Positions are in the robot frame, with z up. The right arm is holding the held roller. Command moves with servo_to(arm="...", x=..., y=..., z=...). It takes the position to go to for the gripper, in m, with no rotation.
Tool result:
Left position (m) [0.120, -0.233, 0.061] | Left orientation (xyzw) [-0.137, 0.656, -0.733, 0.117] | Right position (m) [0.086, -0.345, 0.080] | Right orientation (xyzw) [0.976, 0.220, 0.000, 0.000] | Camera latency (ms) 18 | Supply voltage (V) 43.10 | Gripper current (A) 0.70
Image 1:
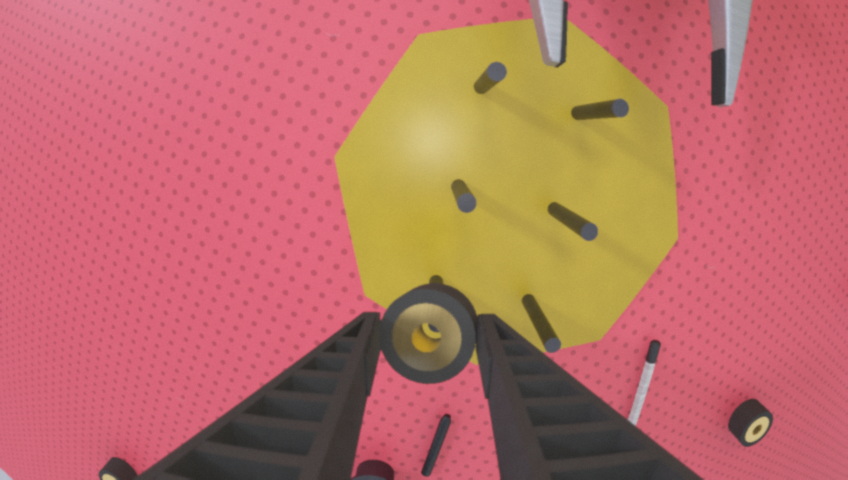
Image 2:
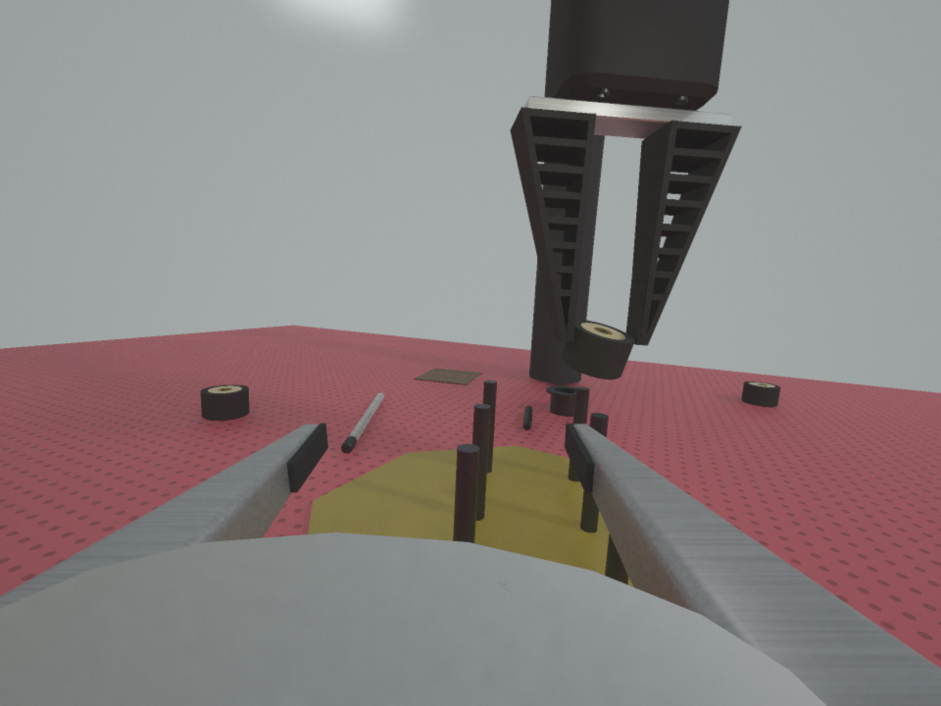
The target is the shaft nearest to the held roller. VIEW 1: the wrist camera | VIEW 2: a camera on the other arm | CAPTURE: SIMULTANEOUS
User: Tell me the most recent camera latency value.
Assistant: 18 ms
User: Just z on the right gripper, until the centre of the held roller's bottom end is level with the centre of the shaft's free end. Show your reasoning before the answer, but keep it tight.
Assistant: Now at [0.086, -0.345, 0.080]
Move by [0.000, 0.000, -0.013]
x: 0.086 + 0.000 = 0.086
y: -0.345 + 0.000 = -0.345
z: 0.080 - 0.013 = 0.067
Answer: servo_to(arm="right", x=0.086, y=-0.345, z=0.067)
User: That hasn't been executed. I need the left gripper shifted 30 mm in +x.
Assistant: servo_to(arm="left", x=0.150, y=-0.233, z=0.061)
